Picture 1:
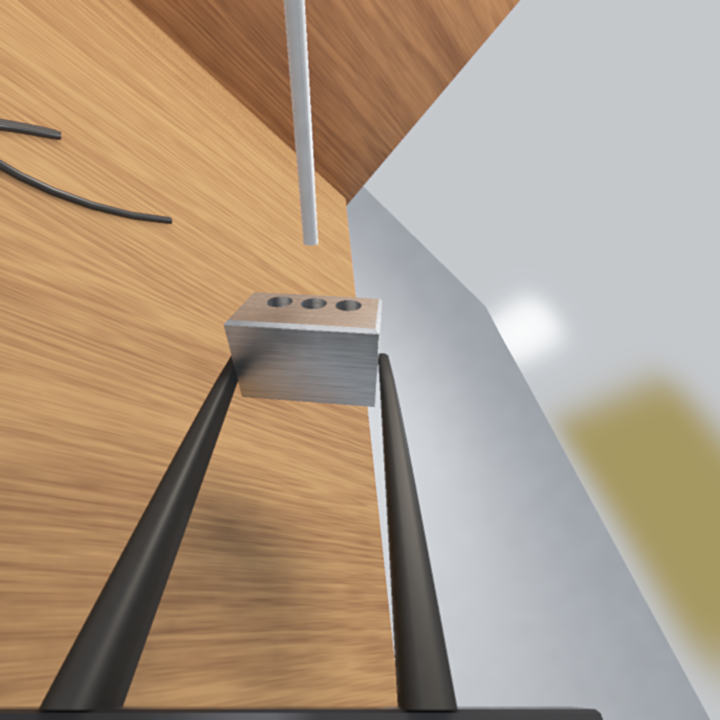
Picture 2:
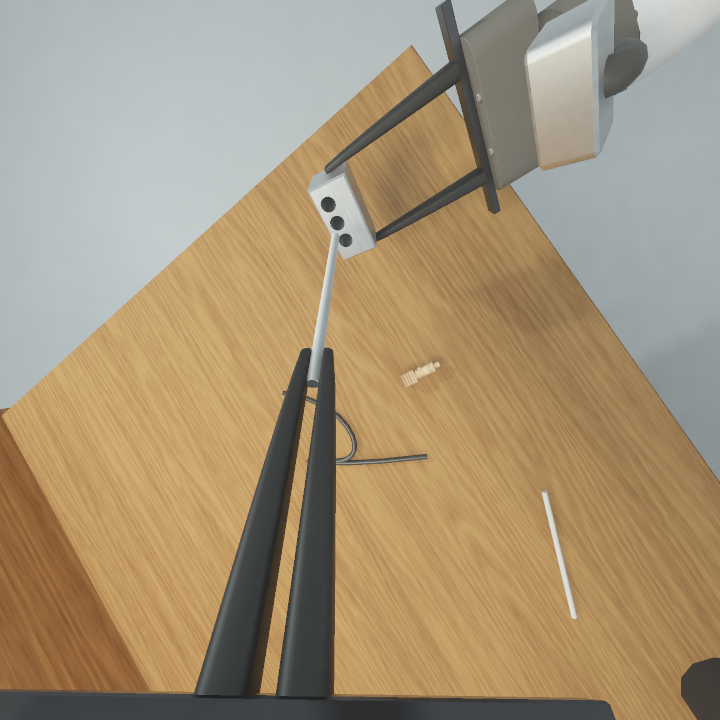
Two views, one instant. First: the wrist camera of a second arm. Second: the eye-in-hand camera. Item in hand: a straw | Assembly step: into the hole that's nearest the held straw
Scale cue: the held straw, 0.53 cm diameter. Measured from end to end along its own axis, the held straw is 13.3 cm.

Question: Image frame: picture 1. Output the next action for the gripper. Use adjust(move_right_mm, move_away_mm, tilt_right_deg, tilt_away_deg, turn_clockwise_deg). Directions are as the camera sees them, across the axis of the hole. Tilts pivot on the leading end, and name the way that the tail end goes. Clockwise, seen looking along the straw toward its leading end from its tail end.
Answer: adjust(-0.5, 0.7, 0, 0, 0)
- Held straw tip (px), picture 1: x=310, y=243
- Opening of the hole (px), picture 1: x=313, y=303
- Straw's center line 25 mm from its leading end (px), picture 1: x=305, y=162
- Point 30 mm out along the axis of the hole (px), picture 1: x=308, y=225
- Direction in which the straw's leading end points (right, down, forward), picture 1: [-0.02, 0.82, 0.57]
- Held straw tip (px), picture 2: x=335, y=236
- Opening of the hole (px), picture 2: x=337, y=223
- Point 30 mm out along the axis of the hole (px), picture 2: x=334, y=241
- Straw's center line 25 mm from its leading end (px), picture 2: x=332, y=253
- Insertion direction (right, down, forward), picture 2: [0.01, -0.71, 0.70]
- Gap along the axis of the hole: 24.0 mm
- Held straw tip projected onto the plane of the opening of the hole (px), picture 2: x=337, y=222
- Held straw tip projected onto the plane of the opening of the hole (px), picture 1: x=314, y=304
